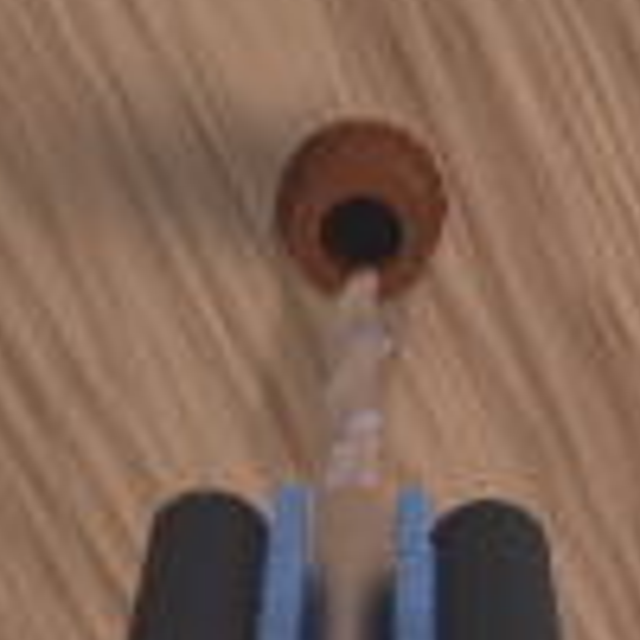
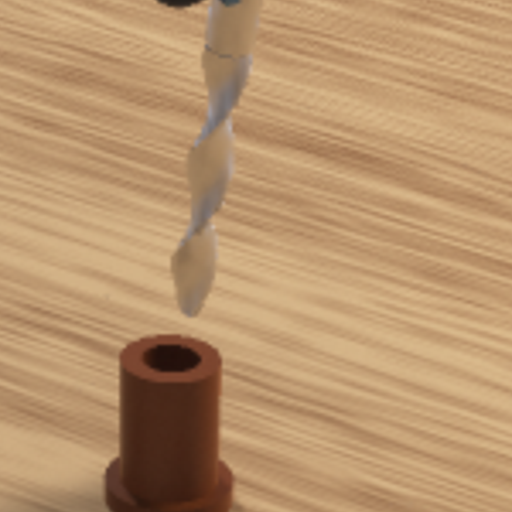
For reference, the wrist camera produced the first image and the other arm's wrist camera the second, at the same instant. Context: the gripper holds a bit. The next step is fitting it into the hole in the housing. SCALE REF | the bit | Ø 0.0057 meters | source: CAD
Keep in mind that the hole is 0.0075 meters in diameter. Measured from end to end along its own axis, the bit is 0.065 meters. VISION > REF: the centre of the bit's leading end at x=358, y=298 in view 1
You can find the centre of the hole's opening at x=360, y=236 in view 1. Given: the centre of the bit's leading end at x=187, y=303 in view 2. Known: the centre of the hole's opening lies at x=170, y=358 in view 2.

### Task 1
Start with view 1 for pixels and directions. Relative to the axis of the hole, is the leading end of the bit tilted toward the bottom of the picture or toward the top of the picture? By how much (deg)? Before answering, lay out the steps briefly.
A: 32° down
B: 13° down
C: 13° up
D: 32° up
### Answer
Leading end at x=358, y=298
30 mm back along its center line: x=352, y=473
If it were straight, that would be at x=356, y=383
The difference has a component of 93.1 px toward the bottom of the picture
At about 13.66 px/mm, that's 93.1 / 13.66 = 6.8 mm
Its rear end leans asin(6.8 / 30) = 13° that way, so its leading end points toward the top of the picture
Final answer: C
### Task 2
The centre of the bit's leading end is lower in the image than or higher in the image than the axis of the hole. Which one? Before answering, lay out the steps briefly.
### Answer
Leading end at x=358, y=298, hole at x=360, y=236
Gap along the axis ≈ 9.3 mm
Pushed straight in, it lands at x=359, y=277
Its miss has a component of 41.2 px toward the bottom of the picture
Scale that way ≈ 11.03 px/mm
Offset = 41.2 / 11.03 = 3.7 mm
Final answer: lower
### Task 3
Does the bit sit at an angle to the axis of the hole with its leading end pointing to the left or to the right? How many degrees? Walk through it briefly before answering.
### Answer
Leading end at x=358, y=298
30 mm back along its center line: x=352, y=473
If it were straight, that would be at x=356, y=383
The difference has a component of 4.7 px to the left
At about 14.16 px/mm, that's 4.7 / 14.16 = 0.3 mm
Its rear end leans asin(0.3 / 30) = 1° that way, so its leading end points to the right
Final answer: right, 1°
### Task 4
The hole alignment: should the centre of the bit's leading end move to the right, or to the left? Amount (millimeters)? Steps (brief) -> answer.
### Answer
Leading end at x=358, y=298, hole at x=360, y=236
Gap along the axis ≈ 9.3 mm
Pushed straight in, it lands at x=359, y=277
Its miss has a component of 1.7 px to the left
Scale that way ≈ 11.18 px/mm
Offset = 1.7 / 11.18 = 0.2 mm
Final answer: right, 0.2 mm
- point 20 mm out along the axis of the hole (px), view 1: x=359, y=279
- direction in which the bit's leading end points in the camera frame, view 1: [0.00, -0.46, 0.89]
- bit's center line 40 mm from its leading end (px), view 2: x=234, y=12
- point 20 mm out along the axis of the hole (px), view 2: x=173, y=208
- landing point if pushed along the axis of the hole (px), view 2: x=186, y=371
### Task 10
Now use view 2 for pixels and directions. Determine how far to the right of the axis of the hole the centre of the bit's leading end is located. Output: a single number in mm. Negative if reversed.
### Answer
1.9
